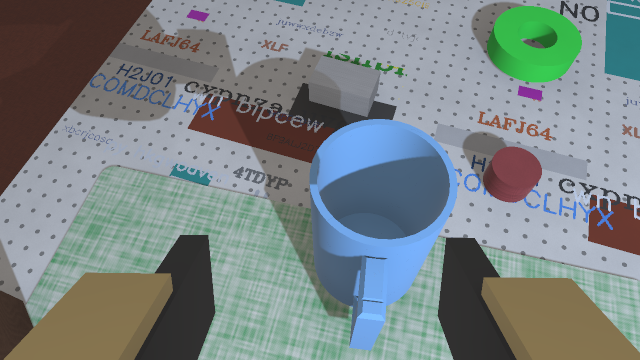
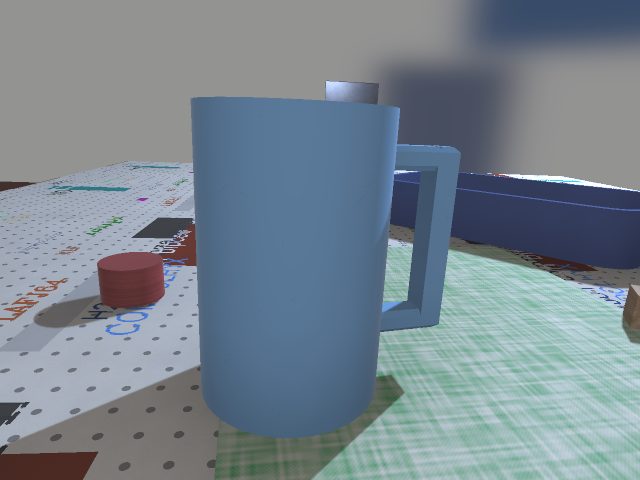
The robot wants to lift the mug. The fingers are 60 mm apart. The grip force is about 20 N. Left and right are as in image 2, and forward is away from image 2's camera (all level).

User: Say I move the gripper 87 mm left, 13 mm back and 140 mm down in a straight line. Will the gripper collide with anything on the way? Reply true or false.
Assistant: true
